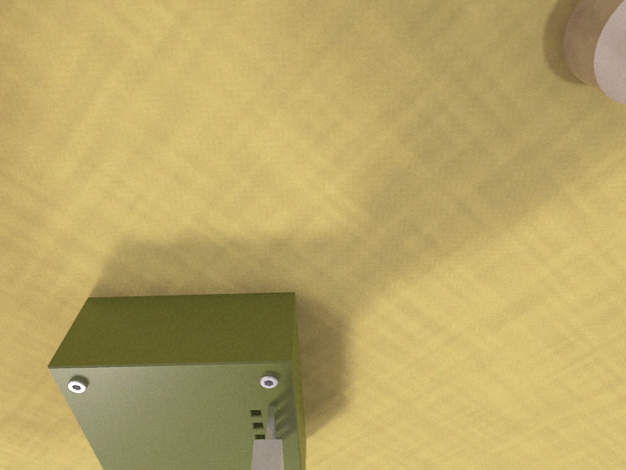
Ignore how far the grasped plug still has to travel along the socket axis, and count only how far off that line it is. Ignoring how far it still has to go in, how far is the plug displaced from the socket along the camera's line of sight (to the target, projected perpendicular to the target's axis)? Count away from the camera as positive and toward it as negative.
-3.3 mm
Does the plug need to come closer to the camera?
No.
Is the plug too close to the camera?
Yes.
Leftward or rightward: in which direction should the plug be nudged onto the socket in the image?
Leftward
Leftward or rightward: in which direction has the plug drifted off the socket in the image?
Rightward
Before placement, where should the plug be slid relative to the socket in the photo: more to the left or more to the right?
It should be slid more to the left.
